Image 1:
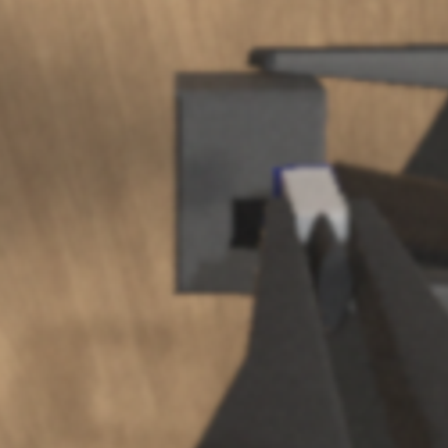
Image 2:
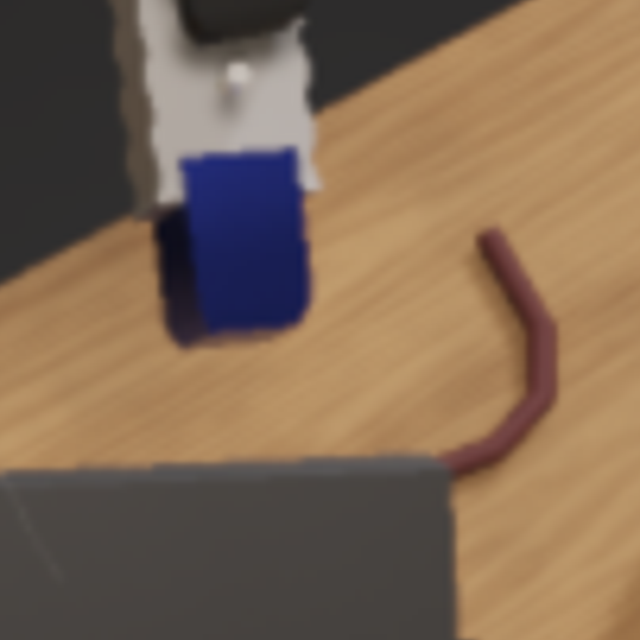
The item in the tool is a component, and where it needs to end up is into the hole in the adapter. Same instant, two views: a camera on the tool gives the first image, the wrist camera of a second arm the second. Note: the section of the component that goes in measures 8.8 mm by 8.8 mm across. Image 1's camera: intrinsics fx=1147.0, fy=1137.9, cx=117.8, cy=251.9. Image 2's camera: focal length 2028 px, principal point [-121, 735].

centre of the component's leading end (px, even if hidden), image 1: [299, 188]
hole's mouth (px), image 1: [258, 223]
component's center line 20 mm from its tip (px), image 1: [314, 231]
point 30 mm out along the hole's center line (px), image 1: [272, 279]
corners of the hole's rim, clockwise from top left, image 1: [231, 196], [287, 196], [285, 250], [230, 249]
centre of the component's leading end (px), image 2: [240, 339]
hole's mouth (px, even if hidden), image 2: [120, 477]
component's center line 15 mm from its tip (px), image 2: [218, 138]
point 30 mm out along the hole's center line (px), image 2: [101, 87]
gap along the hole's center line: 9 mm
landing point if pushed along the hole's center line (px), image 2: [246, 465]
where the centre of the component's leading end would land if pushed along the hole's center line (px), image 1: [293, 175]
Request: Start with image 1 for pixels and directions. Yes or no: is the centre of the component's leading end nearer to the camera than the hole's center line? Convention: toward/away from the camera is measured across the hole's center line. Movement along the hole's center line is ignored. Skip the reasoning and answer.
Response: yes
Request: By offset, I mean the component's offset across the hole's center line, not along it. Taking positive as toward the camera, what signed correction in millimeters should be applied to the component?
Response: -6 mm
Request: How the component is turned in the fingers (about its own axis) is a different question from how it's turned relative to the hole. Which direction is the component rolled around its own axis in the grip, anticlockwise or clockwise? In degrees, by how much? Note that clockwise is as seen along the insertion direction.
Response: 3° anticlockwise
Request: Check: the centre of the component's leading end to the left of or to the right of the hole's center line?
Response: right
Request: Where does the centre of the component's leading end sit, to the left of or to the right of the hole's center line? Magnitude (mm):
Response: 8 mm right
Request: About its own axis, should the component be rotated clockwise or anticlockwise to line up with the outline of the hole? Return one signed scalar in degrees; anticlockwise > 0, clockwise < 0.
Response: -3
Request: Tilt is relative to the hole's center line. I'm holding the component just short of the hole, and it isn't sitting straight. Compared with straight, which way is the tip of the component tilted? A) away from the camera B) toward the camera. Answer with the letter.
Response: B
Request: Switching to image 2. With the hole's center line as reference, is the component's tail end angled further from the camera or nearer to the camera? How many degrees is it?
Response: 1° nearer
